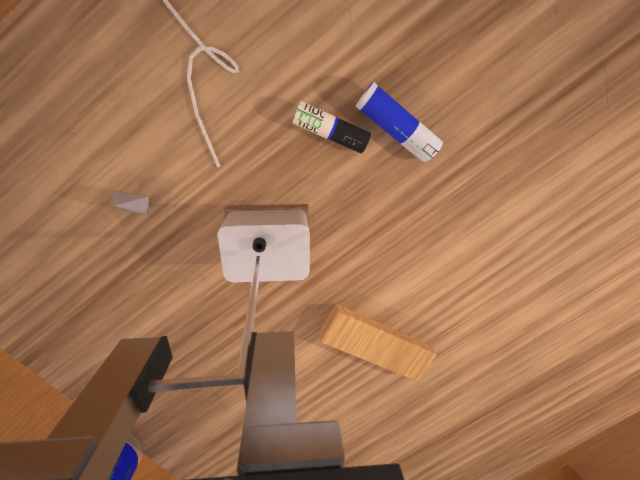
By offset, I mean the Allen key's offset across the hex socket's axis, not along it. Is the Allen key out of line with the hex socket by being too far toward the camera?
No
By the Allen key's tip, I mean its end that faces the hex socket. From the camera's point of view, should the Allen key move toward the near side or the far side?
Toward the near side.
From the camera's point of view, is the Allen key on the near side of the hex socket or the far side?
The far side.
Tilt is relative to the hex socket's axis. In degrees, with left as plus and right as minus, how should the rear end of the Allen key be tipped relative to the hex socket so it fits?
+2°
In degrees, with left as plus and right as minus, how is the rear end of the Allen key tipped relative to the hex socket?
-2°
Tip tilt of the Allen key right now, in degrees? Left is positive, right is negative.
+2°
